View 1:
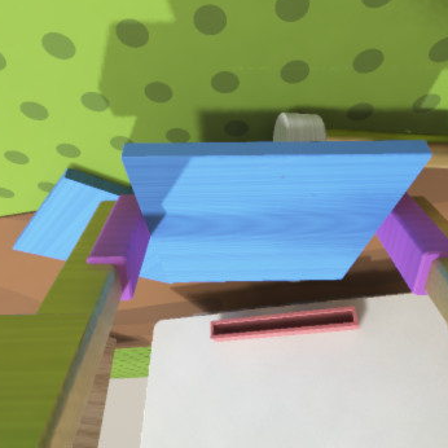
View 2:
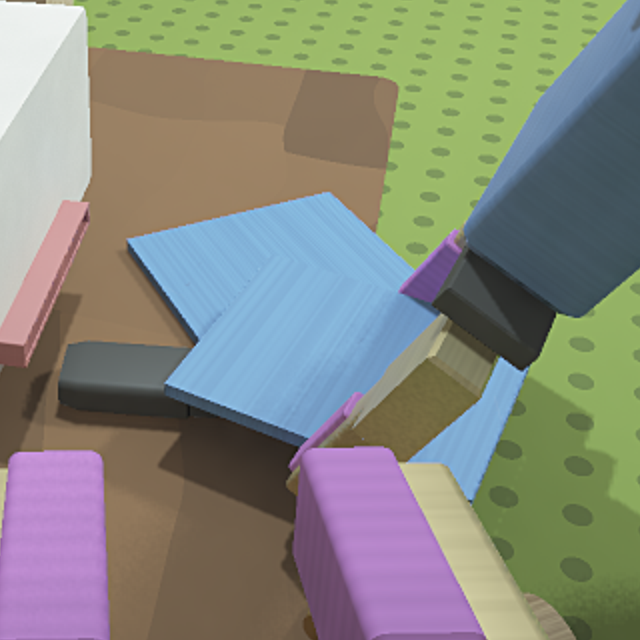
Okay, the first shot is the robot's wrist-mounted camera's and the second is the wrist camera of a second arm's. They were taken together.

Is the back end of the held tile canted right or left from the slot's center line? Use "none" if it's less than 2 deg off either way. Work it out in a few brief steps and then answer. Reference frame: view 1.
Leading end at (255, 275)
50 mm back along its center line: (265, 215)
If it were straight, that would be at (212, 220)
The difference has a component of 51.5 px right
At about 3.29 px/mm, that's 51.5 / 3.29 = 15.7 mm
Its back end leans asin(15.7 / 50) = 18° that way, so its leading end points left
Answer: Right
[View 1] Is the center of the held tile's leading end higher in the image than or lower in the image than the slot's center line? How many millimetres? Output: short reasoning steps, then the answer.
Leading end at (255, 275), slot at (279, 323)
Gap along the axis ≈ 48.0 mm
Pushed straight in, it lands at (279, 306)
Its miss has a component of 16.1 px up in the image
Scale that way ≈ 2.22 px/mm
Offset = 16.1 / 2.22 = 7.3 mm
Answer: Higher, 7.3 mm
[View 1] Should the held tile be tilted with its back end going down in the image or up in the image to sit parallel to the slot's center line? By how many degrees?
0 deg
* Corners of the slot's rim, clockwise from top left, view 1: (213, 324), (351, 310), (354, 321), (213, 334)
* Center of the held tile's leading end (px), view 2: (221, 318)
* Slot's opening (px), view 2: (60, 278)
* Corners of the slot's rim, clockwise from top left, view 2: (88, 209), (88, 221), (27, 360), (25, 346)
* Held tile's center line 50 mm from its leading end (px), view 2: (390, 376)
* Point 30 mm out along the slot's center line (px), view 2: (160, 290)
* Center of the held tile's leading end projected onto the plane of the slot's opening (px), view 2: (60, 298)
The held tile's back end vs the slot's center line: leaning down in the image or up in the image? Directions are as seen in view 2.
Down
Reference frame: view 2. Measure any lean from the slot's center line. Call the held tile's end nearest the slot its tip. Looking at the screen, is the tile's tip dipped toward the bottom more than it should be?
No
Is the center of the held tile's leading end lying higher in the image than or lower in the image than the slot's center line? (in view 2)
Lower
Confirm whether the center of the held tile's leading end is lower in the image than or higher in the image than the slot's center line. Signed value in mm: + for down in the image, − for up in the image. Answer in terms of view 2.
6.0
